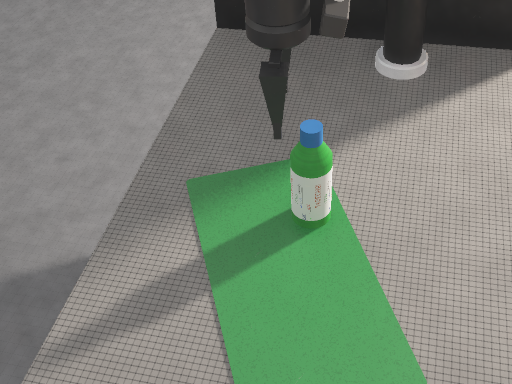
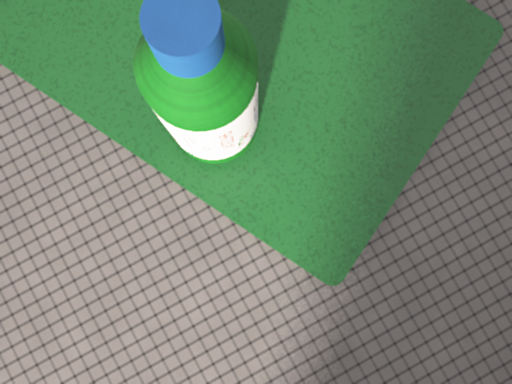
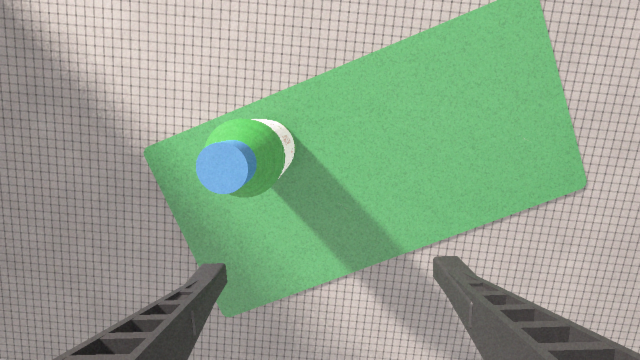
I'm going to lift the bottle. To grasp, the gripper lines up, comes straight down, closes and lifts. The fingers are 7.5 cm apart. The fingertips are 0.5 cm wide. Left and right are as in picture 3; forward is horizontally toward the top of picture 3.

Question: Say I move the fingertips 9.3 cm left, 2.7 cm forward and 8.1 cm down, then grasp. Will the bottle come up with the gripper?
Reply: No

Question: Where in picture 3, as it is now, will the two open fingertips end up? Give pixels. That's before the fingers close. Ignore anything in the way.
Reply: (110, 168) and (234, 163)

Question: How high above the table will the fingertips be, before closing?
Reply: 13.2 cm

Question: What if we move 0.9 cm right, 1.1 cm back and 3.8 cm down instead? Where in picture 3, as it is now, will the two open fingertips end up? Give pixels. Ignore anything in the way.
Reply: (269, 259) and (424, 254)

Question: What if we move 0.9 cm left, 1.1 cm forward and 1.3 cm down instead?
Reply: (211, 233) and (399, 227)

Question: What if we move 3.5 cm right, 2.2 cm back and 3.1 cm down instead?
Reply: (322, 285) and (483, 281)
